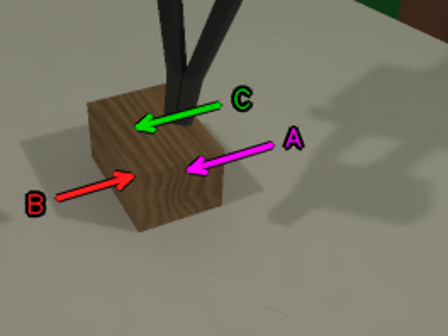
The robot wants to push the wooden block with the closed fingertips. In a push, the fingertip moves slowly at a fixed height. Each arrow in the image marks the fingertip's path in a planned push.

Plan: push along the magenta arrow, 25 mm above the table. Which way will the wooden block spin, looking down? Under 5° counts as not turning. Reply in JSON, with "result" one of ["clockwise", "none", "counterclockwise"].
{"result": "clockwise"}
